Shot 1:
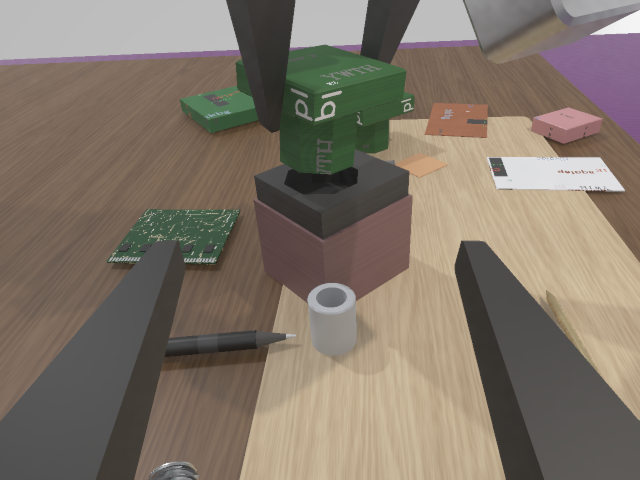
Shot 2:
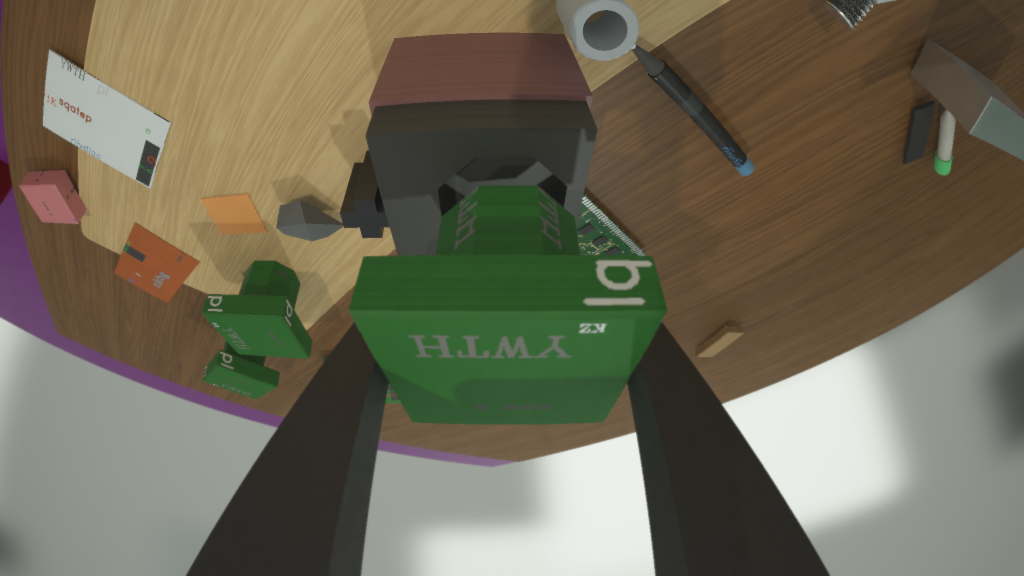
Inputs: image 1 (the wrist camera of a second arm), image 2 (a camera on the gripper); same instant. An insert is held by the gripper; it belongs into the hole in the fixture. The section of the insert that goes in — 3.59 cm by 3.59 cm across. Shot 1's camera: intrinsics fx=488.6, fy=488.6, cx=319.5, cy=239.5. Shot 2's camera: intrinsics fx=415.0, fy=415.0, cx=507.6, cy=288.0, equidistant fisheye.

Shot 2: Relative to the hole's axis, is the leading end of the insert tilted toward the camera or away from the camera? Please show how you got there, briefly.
If it were straight, the insert would be seen about 49° from end-on
It's seen about 45° from end-on
Its tail end leans 49 - 45 = 4° toward the camera, so its leading end points away from the camera
=> Away

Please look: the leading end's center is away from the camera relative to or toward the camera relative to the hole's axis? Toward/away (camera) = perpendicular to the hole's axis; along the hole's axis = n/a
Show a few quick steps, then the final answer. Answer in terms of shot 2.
Shot 2: leading end at (508, 235), hole at (502, 206)
Shot 1: leading end at (317, 157), hole at (321, 176)
Let g be the gap along the axis, d the offset away from shot 2's camera, and s the offset to the right in shot 2
s ≈ 0.9 mm
In shot 2 it looks 8.5 mm out along the axis: 0.71 g + 0.7 d = 8.5
In shot 1 it looks -1.3 mm across the axis (right is positive): -0.68 d - 0.74 s = -1.3
Solving: g = 11.1 mm, d = 0.9 mm
=> Away

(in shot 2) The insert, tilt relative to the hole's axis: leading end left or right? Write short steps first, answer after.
Leading end at (508, 235)
30 mm back along its center line: (508, 326)
If it were straight, that would be at (515, 331)
The difference has a component of 7.1 px left
At about 4.21 px/mm, that's 7.1 / 4.21 = 1.7 mm
Its tail end leans asin(1.7 / 30) = 3° that way, so its leading end points right
=> Right

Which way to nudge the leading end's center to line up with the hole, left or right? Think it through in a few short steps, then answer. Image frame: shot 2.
Leading end at (508, 235), hole at (502, 206)
Gap along the axis ≈ 11.0 mm
Pushed straight in, it lands at (505, 208)
Its miss has a component of 3.1 px right
Scale that way ≈ 3.38 px/mm
Offset = 3.1 / 3.38 = 0.9 mm
=> Left
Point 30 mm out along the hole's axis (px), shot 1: (317, 120)
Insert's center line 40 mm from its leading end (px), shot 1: (320, 76)
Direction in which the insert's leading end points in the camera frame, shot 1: [-0.03, 0.82, 0.57]
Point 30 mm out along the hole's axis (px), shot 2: (508, 291)
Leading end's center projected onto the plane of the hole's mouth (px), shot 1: (319, 176)
